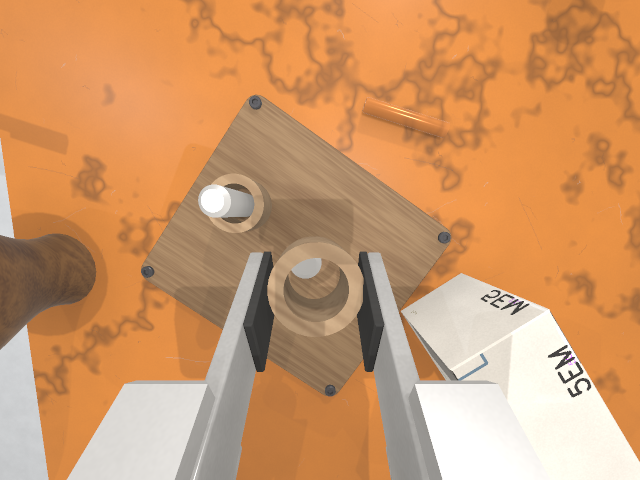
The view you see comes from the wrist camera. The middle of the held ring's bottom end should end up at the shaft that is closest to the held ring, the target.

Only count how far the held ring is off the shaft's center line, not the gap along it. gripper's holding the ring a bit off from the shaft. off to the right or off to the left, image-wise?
to the right
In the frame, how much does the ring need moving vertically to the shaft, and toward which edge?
2.8 mm, toward the top edge
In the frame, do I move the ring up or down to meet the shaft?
up
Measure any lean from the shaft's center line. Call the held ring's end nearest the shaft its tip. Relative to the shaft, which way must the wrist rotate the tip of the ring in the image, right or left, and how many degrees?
Right, 3.0 degrees
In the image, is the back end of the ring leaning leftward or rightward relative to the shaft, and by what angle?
Rightward, 3.0°
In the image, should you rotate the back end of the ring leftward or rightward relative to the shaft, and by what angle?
Leftward, 3.0°
